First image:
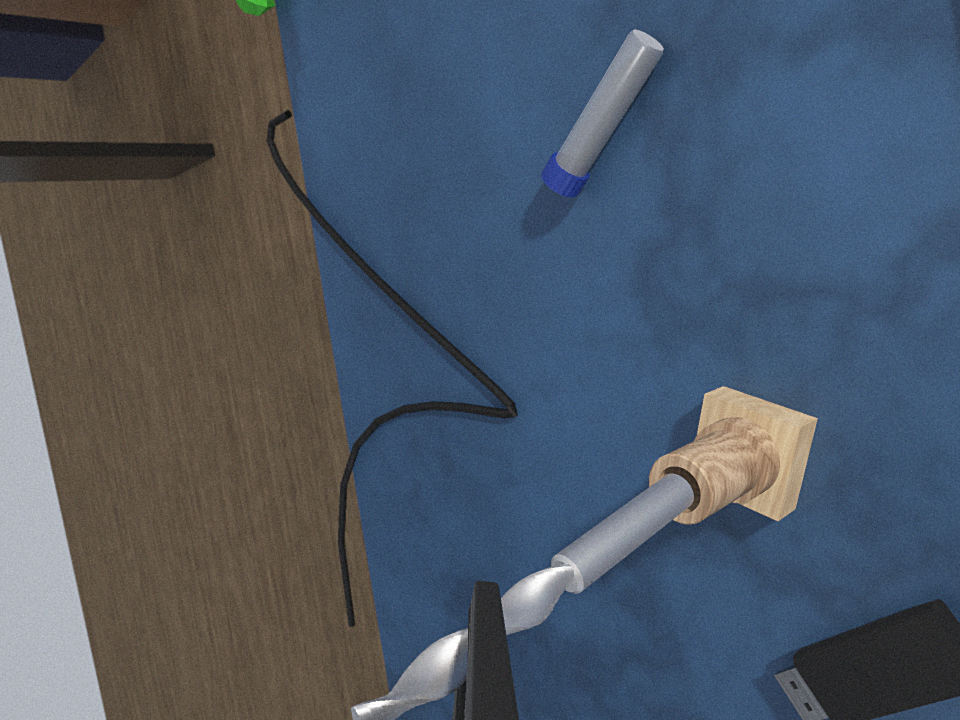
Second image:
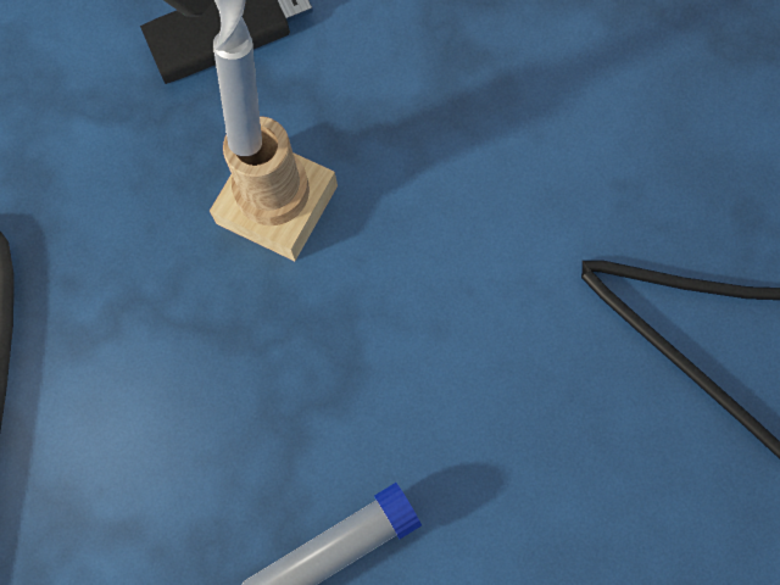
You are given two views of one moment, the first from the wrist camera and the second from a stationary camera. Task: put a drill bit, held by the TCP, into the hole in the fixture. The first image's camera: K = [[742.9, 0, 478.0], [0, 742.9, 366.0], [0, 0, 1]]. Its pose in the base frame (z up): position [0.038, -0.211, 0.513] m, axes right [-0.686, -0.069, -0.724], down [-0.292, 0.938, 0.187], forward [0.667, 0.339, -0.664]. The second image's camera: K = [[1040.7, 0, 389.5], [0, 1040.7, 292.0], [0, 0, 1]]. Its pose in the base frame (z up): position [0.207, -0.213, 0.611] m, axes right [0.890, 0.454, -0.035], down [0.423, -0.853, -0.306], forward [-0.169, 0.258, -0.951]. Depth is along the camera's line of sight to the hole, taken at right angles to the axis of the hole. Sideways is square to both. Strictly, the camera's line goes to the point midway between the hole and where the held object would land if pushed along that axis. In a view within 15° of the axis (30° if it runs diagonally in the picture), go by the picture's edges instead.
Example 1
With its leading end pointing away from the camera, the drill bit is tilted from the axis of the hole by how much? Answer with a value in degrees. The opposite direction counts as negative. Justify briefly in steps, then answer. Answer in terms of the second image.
Leading end at (245,143)
50 mm back along its center line: (228,10)
If it were straight, that would be at (205,38)
The difference has a component of 21.1 px further from the camera
At about 4.09 px/mm, that's 21.1 / 4.09 = 5.2 mm
Its tail end leans asin(5.2 / 50) = 6° that way, so its leading end points nearer to the camera
Answer: -6

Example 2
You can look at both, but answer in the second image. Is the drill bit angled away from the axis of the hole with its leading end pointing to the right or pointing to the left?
left

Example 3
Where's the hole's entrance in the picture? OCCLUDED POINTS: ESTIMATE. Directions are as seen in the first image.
(678,489)

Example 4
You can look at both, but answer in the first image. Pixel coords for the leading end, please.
(679,489)

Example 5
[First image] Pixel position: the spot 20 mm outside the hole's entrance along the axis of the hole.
(629,516)

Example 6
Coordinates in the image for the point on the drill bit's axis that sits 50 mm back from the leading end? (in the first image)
(529,602)

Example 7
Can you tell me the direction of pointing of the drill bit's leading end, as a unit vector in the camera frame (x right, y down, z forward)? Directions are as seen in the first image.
[0.73, -0.34, 0.59]

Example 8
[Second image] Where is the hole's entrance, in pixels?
(256,145)

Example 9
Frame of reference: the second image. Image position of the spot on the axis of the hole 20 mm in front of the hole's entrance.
(242,108)

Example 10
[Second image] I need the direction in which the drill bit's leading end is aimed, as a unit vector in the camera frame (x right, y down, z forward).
[-0.05, 0.44, 0.90]

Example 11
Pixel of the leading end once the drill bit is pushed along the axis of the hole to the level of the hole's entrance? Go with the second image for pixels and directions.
(247,148)

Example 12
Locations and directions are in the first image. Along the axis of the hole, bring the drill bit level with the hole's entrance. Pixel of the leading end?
(686,485)

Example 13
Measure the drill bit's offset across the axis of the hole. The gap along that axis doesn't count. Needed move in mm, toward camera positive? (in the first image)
-2.4 mm

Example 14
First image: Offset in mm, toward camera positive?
2.4 mm
